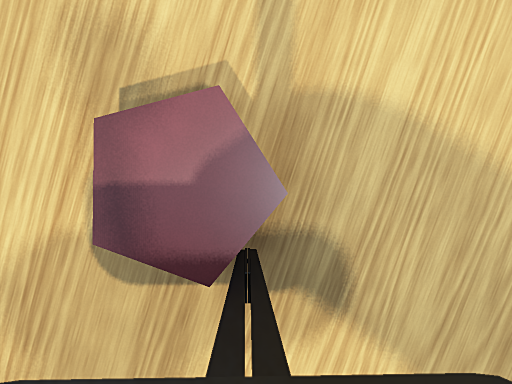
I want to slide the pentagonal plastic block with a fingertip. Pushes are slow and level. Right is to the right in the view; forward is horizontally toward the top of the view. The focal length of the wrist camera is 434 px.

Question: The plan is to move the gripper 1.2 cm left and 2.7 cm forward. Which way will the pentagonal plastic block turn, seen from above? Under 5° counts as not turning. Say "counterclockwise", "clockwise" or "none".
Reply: counterclockwise
